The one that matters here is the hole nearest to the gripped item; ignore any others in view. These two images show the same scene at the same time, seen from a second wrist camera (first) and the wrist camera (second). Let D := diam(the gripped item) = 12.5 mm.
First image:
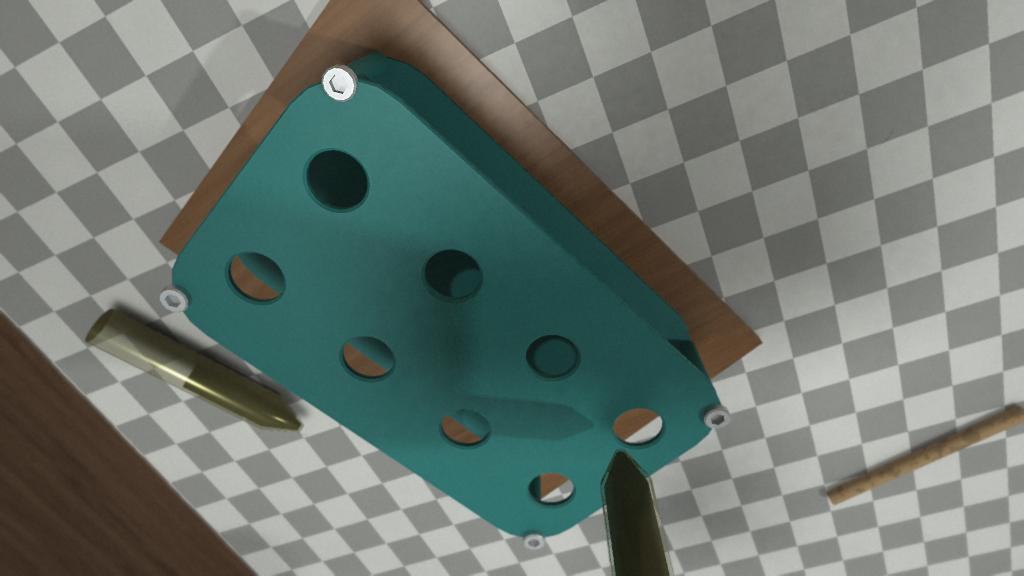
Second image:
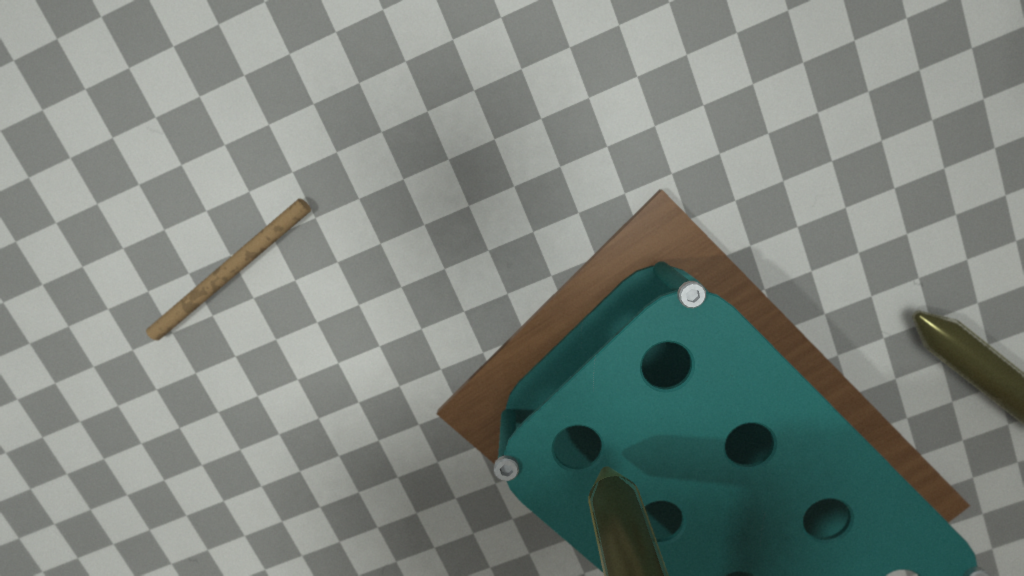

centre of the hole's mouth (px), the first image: (638, 429)
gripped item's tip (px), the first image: (620, 453)
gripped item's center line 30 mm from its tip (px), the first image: (638, 551)
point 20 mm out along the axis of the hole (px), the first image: (652, 486)
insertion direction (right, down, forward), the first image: [0.03, -0.47, 0.88]
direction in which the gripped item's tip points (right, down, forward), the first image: [0.04, -0.43, 0.90]
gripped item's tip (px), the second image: (606, 471)
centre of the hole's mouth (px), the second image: (578, 448)
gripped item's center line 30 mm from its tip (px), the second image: (629, 554)
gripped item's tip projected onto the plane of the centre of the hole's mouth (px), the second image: (601, 452)
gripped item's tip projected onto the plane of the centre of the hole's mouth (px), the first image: (615, 426)

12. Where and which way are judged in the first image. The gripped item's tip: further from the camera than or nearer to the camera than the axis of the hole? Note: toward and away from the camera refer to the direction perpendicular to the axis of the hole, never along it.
nearer

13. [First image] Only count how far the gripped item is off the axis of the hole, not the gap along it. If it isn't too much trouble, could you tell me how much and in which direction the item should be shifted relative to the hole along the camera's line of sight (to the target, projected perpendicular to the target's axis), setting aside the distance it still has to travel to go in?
2.5 mm away from the camera

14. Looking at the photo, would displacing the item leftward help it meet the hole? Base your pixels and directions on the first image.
No

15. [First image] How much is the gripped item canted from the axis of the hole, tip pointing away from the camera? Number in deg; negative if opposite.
3
